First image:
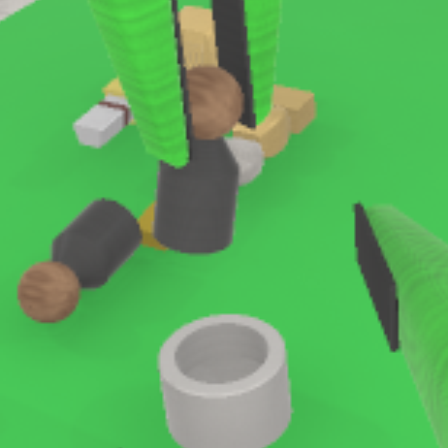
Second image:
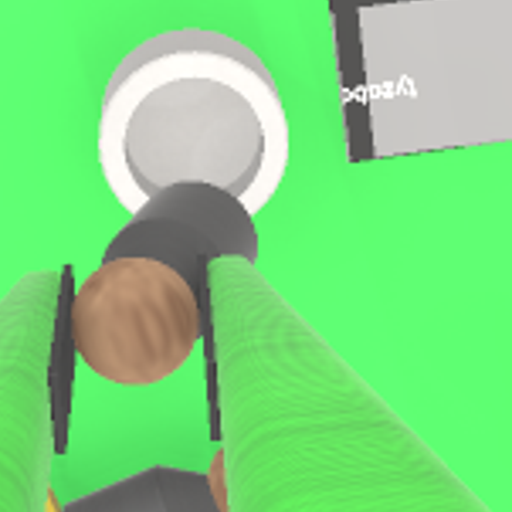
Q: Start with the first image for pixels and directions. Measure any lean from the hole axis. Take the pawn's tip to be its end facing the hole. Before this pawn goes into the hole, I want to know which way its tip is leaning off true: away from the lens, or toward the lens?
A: Toward the lens
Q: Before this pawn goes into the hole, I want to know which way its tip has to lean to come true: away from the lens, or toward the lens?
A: Away from the lens
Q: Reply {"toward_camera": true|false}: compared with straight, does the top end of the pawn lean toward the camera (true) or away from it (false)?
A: {"toward_camera": false}
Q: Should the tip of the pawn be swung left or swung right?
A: It should be swung right.
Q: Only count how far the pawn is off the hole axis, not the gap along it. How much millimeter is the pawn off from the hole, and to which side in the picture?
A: 2.5 mm to the left
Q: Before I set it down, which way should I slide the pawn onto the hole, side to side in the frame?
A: Right
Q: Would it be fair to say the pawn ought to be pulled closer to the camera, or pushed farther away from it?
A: pulled
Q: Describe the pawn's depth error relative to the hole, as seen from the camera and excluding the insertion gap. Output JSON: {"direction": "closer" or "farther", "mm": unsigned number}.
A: {"direction": "farther", "mm": 4.4}
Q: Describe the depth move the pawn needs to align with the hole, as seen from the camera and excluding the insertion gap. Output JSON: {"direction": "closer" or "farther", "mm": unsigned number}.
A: {"direction": "closer", "mm": 4.4}
